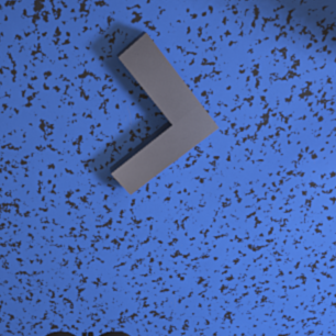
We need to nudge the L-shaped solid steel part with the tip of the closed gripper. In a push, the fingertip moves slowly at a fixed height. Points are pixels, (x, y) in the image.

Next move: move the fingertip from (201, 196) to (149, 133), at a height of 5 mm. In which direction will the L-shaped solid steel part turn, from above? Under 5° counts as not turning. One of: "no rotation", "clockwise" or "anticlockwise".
clockwise
